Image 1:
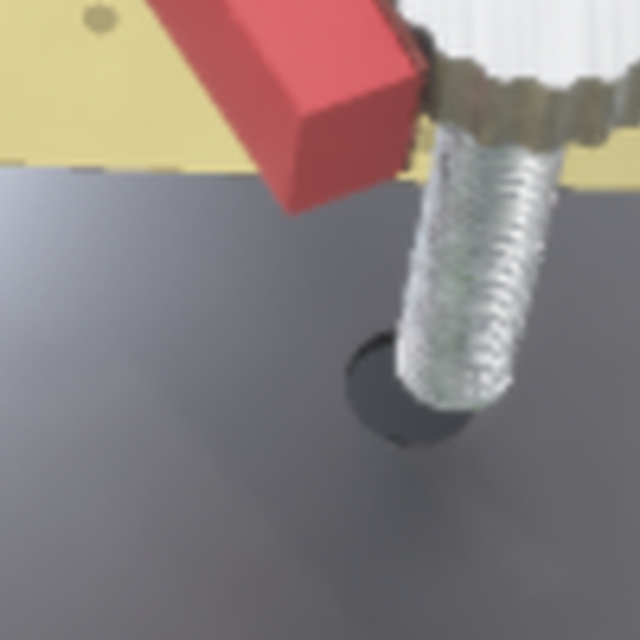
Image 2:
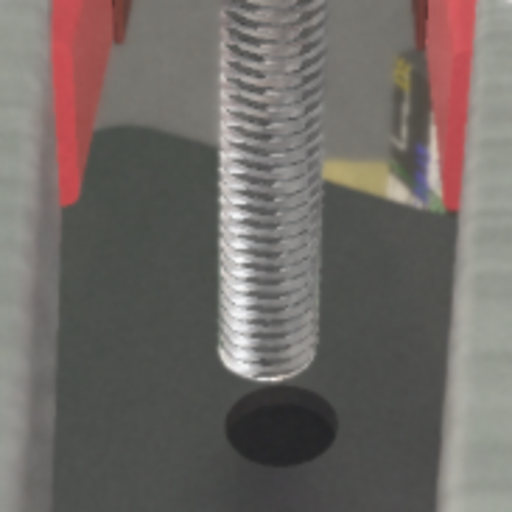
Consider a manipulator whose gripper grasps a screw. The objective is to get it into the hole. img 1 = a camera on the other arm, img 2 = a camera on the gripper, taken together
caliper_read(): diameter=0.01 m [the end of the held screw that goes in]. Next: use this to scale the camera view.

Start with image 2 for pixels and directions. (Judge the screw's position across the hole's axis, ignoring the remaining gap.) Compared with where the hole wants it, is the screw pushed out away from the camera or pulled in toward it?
Pushed out

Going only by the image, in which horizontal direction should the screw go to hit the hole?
Rightward

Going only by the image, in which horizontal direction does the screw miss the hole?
Leftward

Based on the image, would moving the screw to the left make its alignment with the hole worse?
Yes
